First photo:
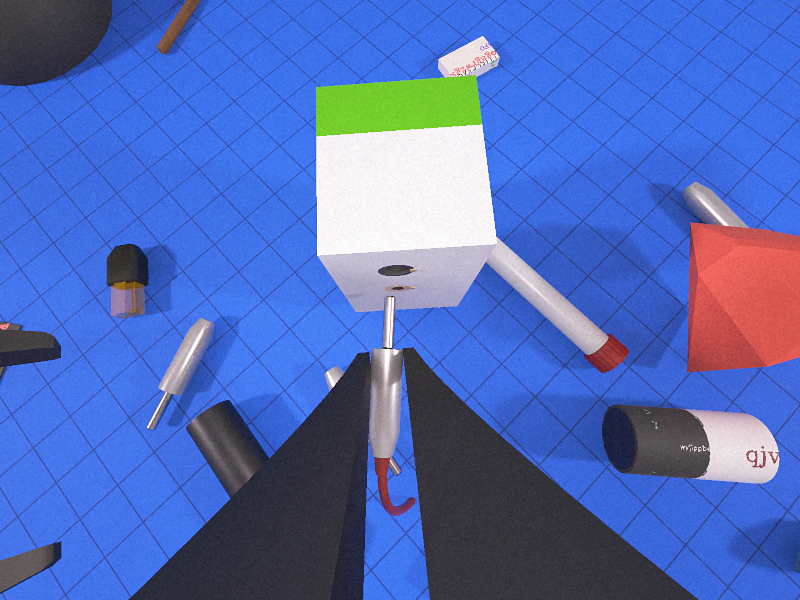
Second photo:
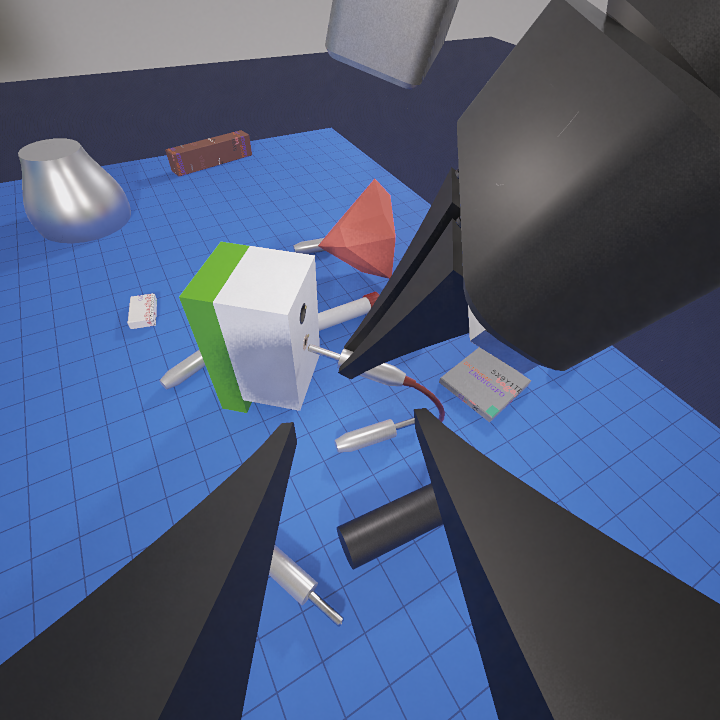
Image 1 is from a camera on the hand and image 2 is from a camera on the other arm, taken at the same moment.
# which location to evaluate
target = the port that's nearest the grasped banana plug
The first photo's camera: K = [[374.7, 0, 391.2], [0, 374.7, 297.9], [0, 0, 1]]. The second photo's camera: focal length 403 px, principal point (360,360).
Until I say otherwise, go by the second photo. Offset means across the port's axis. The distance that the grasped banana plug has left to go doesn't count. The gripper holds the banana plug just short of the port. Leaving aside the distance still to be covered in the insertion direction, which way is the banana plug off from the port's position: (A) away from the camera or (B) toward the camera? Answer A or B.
B
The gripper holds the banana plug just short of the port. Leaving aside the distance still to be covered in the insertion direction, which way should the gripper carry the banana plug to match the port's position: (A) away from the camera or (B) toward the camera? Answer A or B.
A
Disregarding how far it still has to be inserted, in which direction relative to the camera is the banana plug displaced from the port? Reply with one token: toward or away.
toward
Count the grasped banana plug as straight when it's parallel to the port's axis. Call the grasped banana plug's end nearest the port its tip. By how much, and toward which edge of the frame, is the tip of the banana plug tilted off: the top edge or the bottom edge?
9° toward the top edge
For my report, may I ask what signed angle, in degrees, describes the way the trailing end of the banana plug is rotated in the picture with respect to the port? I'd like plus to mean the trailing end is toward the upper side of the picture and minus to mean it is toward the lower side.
-9°
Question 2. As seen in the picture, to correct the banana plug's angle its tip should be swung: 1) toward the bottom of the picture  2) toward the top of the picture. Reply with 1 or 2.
1
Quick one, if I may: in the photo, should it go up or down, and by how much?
Up, 2.3 mm
